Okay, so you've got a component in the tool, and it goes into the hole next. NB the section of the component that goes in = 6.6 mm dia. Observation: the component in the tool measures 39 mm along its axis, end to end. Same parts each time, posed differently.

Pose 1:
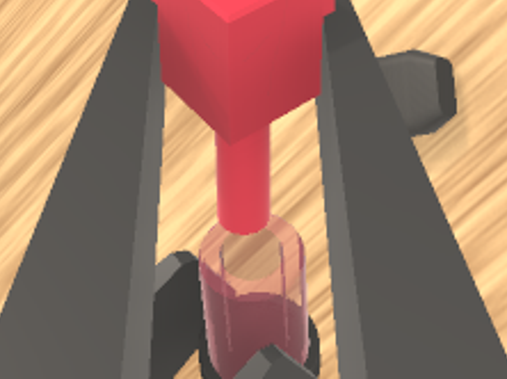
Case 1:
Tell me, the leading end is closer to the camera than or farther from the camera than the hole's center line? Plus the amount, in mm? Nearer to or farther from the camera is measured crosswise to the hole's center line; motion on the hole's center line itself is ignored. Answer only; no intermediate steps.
2.5 mm closer

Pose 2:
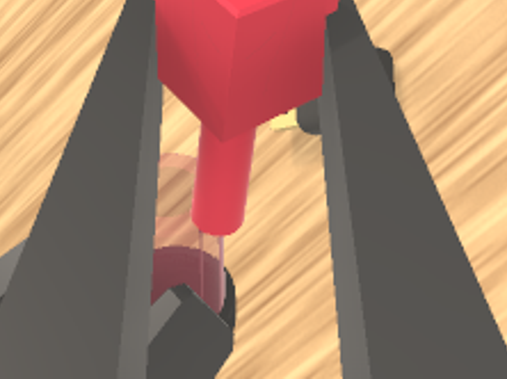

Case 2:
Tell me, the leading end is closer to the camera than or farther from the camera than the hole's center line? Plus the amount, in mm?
5.4 mm closer

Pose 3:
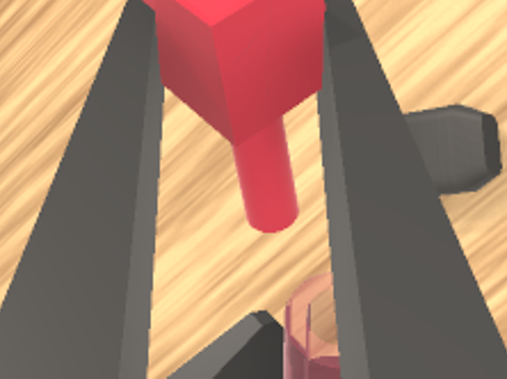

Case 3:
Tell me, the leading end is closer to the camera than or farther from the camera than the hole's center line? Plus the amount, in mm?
4.6 mm farther

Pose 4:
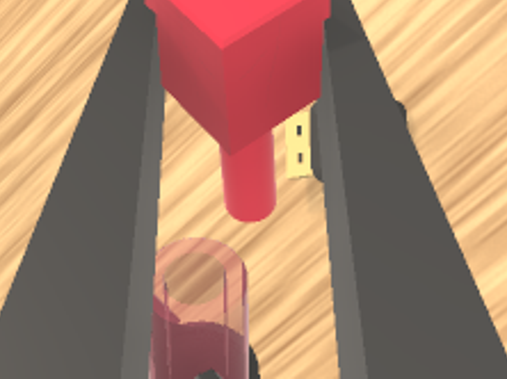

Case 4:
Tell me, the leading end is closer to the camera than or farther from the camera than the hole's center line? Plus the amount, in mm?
0.2 mm farther

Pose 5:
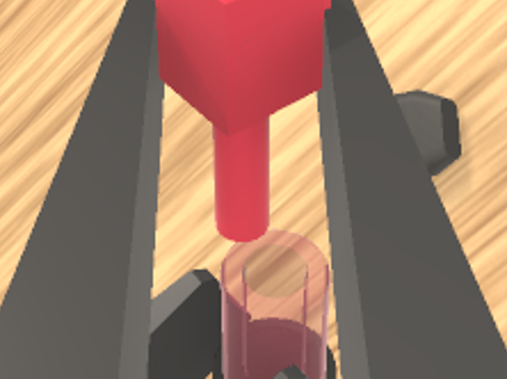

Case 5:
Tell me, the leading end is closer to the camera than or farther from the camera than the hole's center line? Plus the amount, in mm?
2.0 mm closer

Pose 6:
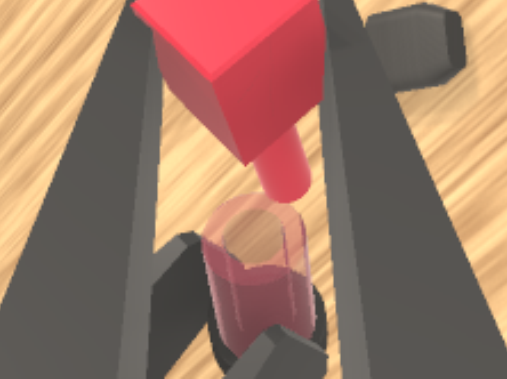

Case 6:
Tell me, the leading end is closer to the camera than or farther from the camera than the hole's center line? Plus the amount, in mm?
0.9 mm farther

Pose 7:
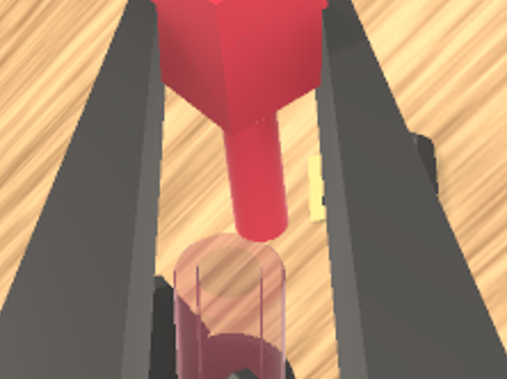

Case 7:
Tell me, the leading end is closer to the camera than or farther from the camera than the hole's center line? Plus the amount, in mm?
0.0 mm

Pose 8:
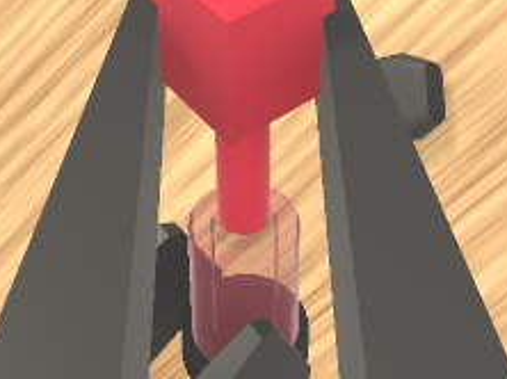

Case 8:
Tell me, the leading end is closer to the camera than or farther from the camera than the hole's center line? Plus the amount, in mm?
0.0 mm
